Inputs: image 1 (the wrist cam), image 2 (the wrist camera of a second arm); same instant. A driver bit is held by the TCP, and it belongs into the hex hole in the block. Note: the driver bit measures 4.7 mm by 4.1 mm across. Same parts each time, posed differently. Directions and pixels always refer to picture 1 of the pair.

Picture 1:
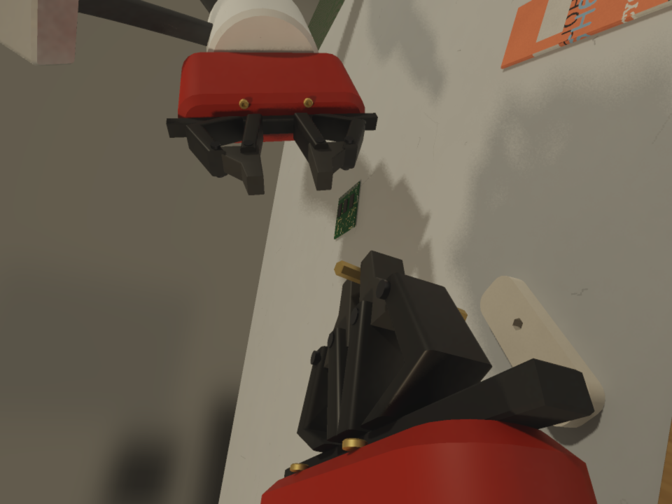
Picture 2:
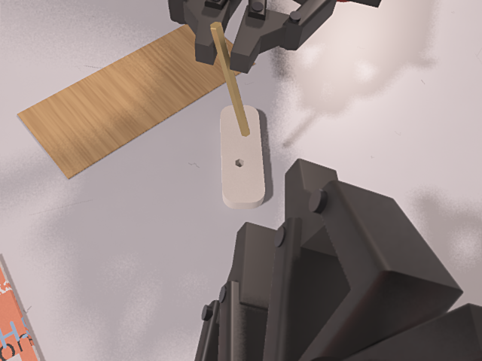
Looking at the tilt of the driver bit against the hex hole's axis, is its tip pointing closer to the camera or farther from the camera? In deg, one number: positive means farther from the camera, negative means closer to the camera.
13
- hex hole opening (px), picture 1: (517, 324)
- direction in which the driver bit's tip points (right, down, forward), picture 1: [0.78, 0.32, 0.54]
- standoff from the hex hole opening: 26 mm

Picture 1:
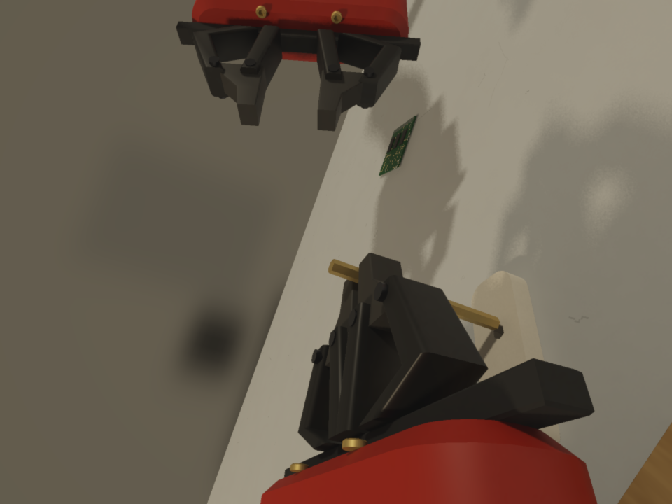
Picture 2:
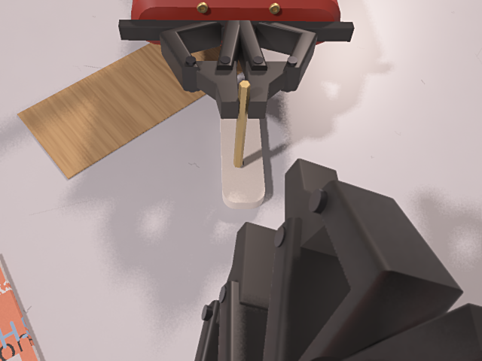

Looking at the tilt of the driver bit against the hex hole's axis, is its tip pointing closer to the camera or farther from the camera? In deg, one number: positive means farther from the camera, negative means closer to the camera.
0
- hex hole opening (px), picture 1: (498, 332)
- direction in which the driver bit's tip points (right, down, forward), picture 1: [0.92, 0.33, 0.23]
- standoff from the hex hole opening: 2 mm

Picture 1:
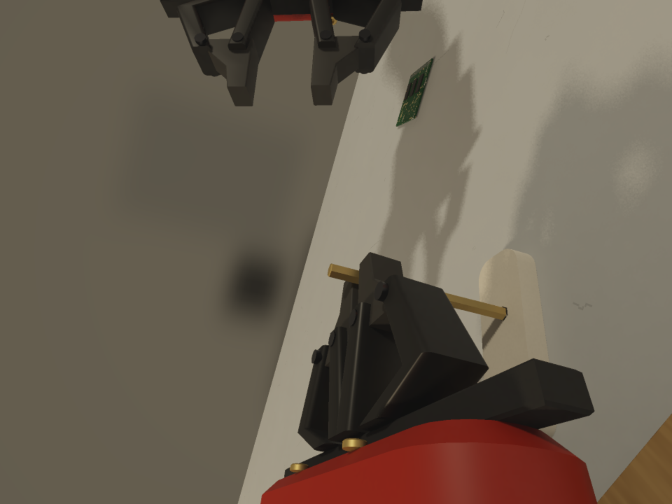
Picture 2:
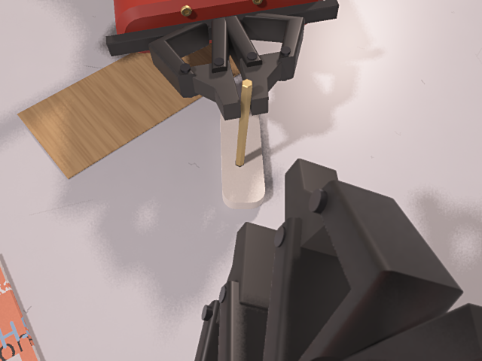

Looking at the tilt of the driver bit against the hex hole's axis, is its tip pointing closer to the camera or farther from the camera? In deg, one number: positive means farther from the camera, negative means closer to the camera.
0
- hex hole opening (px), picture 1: (502, 313)
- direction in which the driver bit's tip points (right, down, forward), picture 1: [0.95, 0.25, 0.19]
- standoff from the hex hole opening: 0 mm

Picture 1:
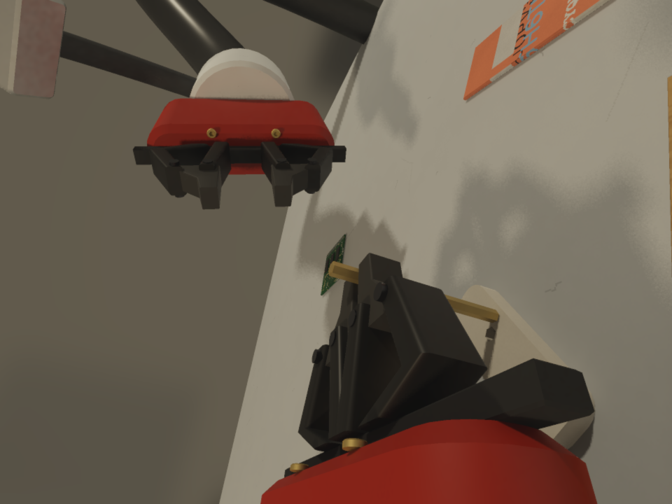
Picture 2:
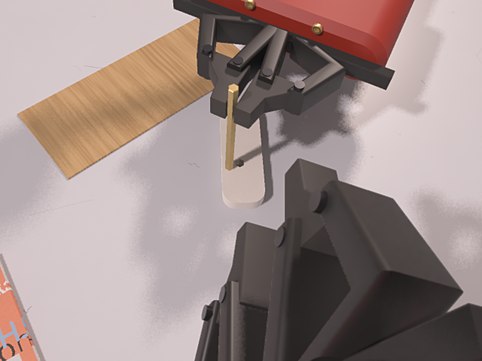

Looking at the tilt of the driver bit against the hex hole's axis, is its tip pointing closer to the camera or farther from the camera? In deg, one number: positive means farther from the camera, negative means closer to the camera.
0
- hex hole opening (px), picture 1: (490, 334)
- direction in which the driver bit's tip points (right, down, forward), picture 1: [0.92, 0.28, 0.26]
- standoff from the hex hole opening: 0 mm

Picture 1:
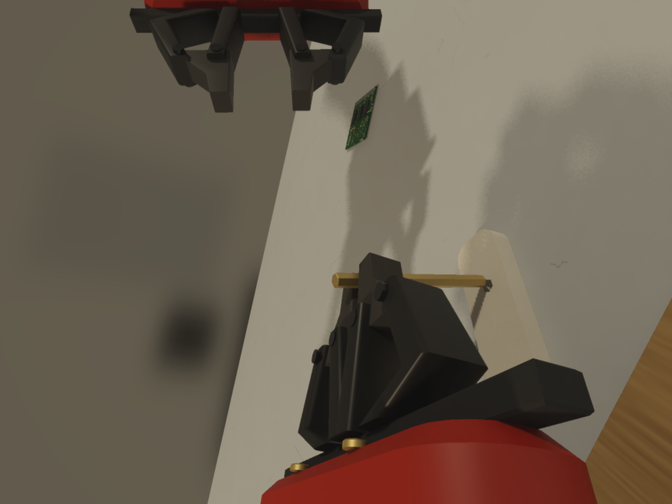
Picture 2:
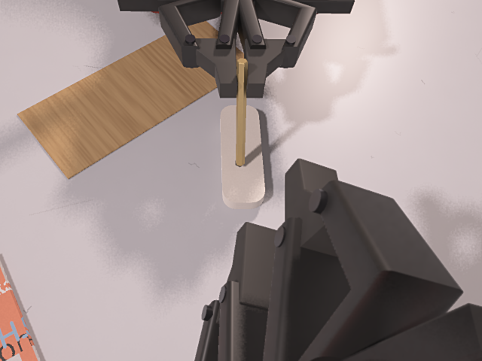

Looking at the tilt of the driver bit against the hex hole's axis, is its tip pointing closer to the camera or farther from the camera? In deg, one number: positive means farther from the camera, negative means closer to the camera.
9
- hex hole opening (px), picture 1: (487, 285)
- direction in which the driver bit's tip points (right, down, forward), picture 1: [0.89, 0.04, 0.46]
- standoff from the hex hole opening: 2 mm
